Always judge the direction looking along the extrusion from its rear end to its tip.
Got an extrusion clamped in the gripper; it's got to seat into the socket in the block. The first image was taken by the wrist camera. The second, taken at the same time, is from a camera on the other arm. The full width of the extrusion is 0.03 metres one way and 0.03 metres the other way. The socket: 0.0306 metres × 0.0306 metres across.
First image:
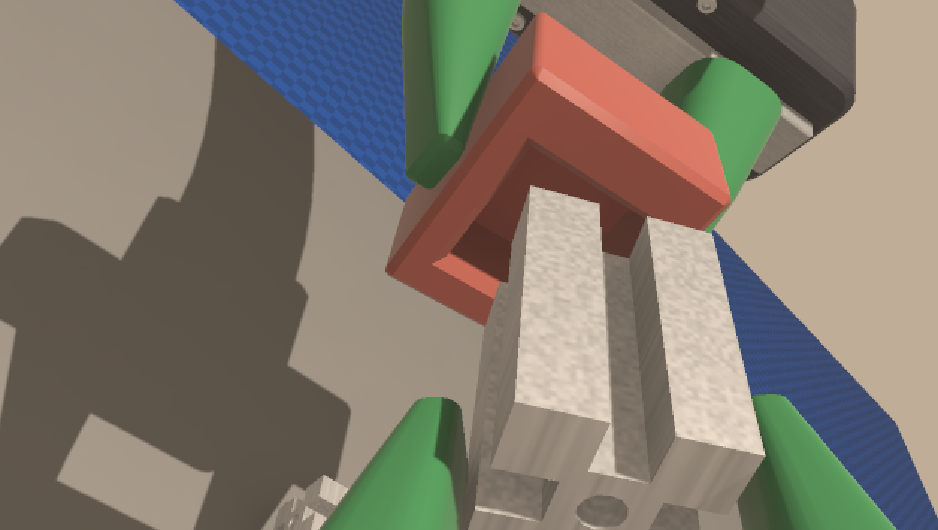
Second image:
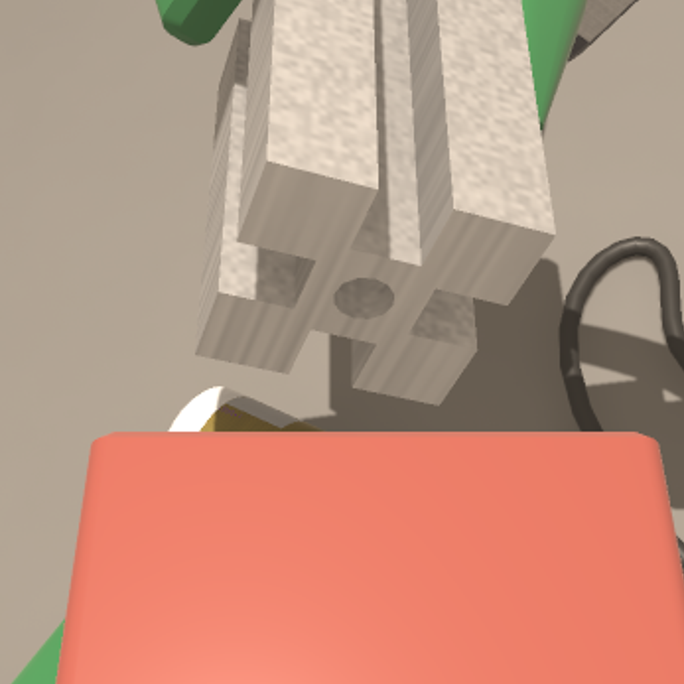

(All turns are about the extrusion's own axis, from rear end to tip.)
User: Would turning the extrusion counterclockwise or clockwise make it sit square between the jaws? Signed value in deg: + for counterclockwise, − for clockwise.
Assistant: 18

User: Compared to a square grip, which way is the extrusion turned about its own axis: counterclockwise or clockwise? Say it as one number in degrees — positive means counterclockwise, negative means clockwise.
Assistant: -18
